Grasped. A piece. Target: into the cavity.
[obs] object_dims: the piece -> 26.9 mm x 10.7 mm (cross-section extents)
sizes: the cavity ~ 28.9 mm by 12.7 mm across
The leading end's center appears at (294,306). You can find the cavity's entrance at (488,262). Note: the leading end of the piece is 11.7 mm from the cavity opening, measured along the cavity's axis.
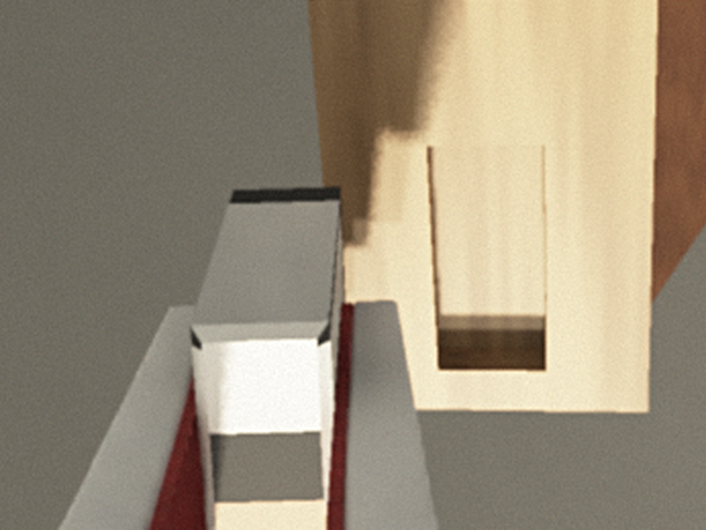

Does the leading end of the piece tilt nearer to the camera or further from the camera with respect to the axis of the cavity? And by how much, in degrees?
6° further
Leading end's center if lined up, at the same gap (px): (487,323)
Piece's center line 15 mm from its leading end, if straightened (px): (267,398)
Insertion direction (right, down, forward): [0.10, -0.35, 0.93]
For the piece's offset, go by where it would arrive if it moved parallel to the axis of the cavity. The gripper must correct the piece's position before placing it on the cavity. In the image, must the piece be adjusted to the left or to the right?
To the right
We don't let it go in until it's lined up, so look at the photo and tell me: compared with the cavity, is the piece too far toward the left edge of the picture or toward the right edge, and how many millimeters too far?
Toward the left edge, 19.8 mm
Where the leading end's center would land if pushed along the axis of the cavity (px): (312,247)
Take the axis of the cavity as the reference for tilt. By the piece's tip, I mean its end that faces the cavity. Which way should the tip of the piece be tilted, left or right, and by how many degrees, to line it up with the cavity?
Right, 5 degrees
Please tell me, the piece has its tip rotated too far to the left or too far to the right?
Too far to the left.
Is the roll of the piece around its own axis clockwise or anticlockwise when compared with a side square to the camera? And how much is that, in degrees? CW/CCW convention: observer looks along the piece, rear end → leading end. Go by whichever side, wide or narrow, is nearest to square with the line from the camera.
11° anticlockwise
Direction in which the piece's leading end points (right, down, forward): [0.00, -0.26, 0.97]
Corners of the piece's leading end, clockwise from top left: (244,195), (331,192), (341,411), (259,413)
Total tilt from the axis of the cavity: 8°
